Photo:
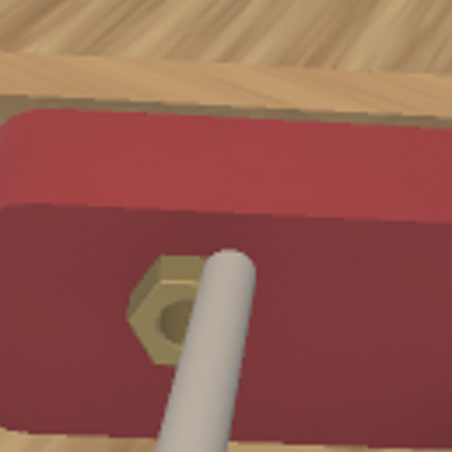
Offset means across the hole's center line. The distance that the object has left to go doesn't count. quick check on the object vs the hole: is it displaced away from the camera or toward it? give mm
toward the camera, 10.4 mm
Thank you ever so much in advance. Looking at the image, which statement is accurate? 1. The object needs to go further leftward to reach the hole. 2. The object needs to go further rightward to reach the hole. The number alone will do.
1
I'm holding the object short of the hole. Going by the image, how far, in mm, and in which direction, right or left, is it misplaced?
6.7 mm, right
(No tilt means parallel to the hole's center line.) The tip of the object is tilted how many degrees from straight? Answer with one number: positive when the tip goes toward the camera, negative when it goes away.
-11°
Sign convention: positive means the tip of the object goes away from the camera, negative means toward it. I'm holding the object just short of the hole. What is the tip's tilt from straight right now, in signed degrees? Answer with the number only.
11
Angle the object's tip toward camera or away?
toward
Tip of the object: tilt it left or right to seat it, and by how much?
Left by 6°
